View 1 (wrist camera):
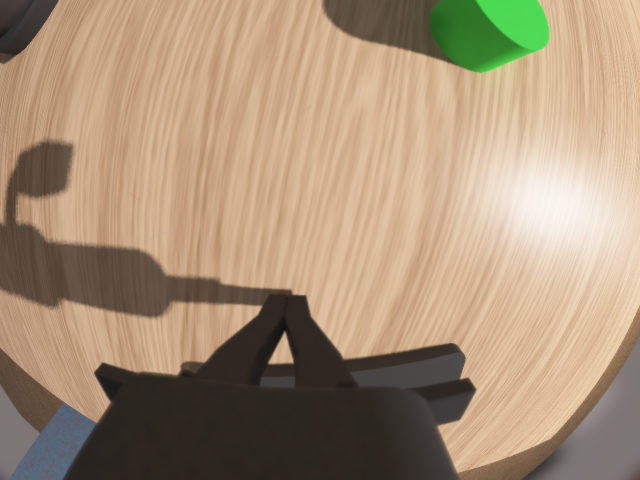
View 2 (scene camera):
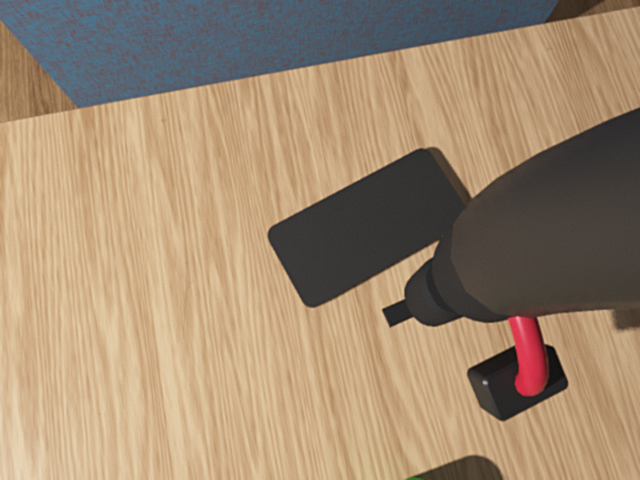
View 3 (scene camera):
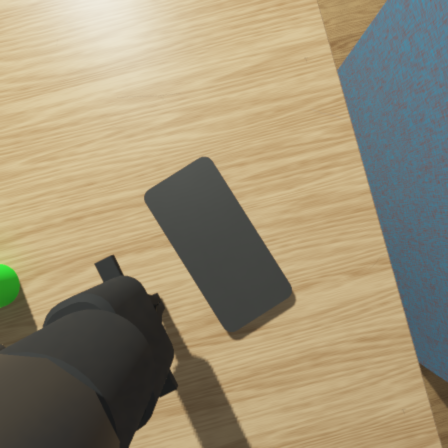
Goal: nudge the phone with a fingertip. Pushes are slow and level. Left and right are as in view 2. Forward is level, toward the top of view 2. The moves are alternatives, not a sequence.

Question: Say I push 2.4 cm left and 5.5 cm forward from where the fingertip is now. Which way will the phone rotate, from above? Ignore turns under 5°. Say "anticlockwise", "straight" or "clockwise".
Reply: anticlockwise

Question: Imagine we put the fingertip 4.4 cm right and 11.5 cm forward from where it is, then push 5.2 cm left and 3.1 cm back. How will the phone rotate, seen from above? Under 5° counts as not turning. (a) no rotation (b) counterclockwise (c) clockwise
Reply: a

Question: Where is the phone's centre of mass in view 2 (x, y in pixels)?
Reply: [368, 225]

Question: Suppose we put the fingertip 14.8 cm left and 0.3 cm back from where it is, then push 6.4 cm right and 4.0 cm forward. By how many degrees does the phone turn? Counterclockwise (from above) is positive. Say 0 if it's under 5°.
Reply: 0

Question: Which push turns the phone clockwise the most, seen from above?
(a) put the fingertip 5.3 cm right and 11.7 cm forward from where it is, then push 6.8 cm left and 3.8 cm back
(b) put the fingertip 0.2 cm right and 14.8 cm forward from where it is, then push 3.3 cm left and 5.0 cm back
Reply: (b)

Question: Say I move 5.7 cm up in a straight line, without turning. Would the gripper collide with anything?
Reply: No

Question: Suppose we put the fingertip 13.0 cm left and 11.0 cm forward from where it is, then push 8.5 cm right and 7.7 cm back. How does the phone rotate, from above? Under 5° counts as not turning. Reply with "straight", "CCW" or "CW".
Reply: CCW

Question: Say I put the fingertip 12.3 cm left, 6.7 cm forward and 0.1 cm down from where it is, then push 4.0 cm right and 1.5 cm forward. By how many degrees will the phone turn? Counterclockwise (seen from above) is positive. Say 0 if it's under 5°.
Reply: 0

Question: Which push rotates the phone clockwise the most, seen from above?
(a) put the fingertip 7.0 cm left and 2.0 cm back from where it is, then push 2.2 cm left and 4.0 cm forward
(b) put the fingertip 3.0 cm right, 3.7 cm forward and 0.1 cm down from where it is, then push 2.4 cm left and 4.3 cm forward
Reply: (a)
